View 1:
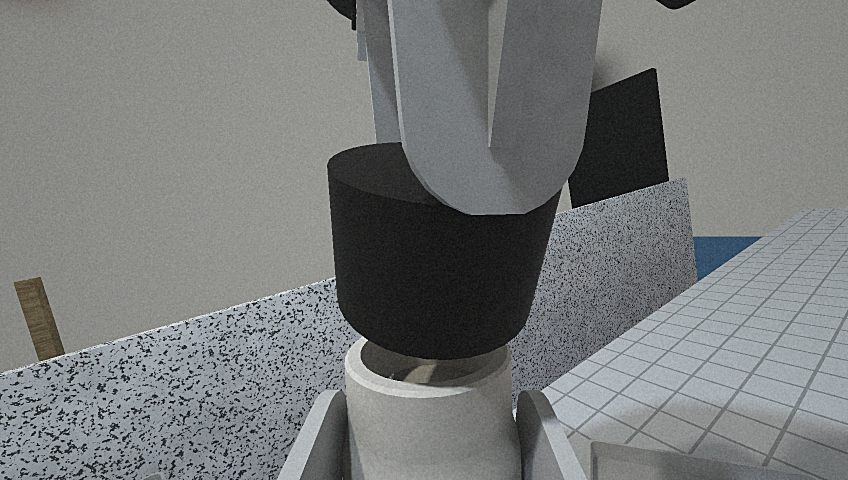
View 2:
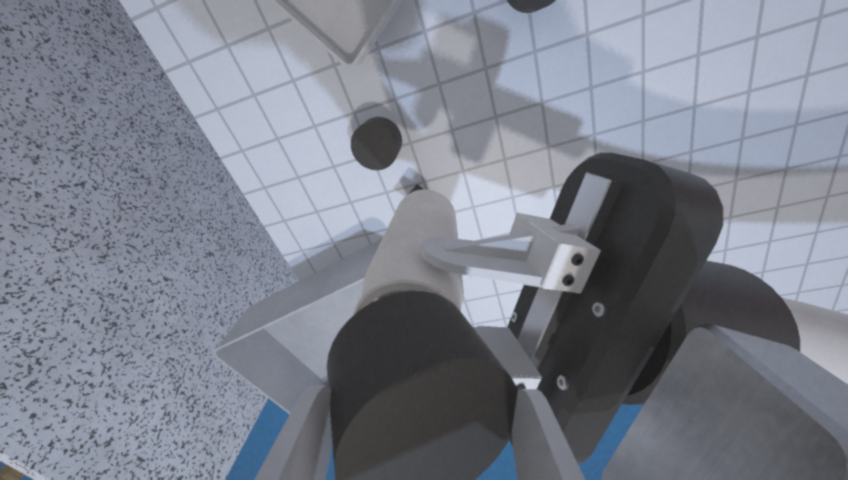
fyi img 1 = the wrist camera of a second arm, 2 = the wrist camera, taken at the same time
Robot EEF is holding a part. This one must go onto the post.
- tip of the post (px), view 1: (427, 345)
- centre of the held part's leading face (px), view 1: (434, 285)
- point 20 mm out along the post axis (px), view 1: (424, 257)
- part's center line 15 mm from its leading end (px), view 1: (439, 224)
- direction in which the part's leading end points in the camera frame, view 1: [-0.07, 0.90, 0.44]
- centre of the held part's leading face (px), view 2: (402, 354)
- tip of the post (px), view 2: (406, 329)
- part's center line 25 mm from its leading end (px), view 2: (432, 431)
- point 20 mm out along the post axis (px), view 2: (398, 377)
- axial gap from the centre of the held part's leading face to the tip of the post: 13.5 mm
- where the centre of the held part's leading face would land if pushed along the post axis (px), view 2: (407, 324)
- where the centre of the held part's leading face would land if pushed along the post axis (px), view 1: (436, 345)
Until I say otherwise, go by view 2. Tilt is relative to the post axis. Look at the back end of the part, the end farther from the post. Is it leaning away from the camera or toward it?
Toward it
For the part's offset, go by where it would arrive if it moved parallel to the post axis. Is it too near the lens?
Yes
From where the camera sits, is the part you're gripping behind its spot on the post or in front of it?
In front
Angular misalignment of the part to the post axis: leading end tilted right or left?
left
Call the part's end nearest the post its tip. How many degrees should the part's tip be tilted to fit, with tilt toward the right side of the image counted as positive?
22°
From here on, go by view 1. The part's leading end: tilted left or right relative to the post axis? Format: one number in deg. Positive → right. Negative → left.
-6
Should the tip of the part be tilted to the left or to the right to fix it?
The tip should be tilted to the right.
